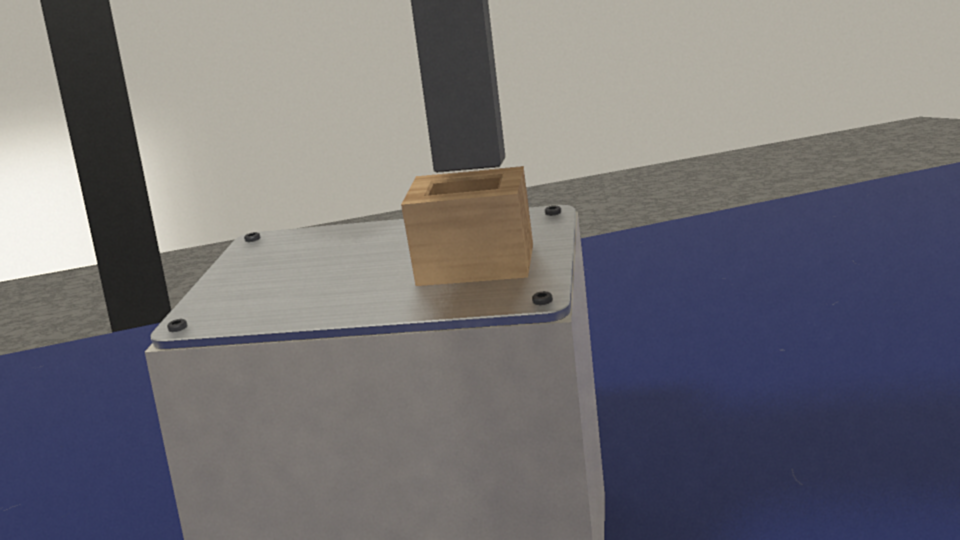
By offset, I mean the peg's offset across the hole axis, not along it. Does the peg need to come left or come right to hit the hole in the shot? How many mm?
Left, 1.9 mm
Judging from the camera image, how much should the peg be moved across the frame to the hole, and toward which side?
1.9 mm toward the left
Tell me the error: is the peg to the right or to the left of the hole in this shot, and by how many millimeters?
To the right, 1.9 millimeters
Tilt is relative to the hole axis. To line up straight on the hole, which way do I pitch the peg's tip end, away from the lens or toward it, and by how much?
Away from the lens, 5.8°
